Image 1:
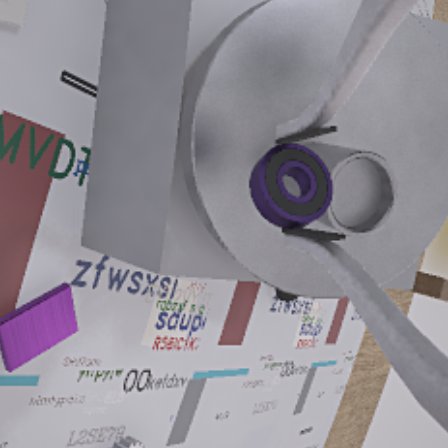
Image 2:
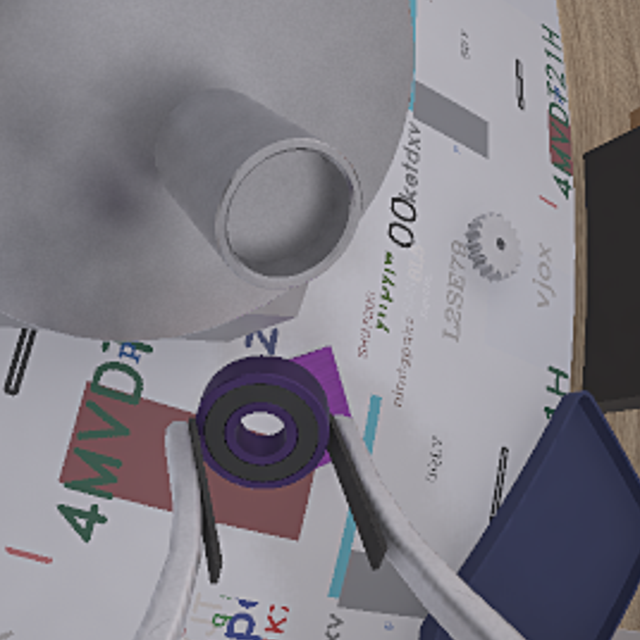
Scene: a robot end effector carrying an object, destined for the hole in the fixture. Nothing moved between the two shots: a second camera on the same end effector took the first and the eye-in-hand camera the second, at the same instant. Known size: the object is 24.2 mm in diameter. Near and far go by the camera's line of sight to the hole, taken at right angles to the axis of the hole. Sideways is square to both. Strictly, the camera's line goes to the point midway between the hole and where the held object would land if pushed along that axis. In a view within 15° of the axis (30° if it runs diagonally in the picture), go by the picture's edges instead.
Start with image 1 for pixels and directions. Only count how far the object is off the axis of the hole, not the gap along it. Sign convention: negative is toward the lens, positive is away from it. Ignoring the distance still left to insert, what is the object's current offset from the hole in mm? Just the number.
-33.5

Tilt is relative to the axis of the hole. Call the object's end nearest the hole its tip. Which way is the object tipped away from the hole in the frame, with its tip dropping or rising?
dropping
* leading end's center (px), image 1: (286, 190)
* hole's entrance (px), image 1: (363, 195)
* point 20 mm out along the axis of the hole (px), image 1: (394, 205)
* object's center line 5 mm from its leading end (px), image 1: (293, 184)
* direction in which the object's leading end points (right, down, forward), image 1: [-0.12, 0.31, 0.94]
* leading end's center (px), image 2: (264, 414)
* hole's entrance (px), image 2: (292, 217)
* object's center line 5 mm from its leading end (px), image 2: (262, 427)
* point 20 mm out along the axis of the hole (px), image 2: (345, 265)
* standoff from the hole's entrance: 12.3 mm
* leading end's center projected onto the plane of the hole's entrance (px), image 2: (241, 377)
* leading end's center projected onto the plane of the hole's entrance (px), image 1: (272, 184)

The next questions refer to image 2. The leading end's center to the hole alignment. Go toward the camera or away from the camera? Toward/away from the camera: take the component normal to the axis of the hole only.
toward

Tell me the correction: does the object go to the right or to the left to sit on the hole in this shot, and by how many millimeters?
To the right, 26.5 millimeters
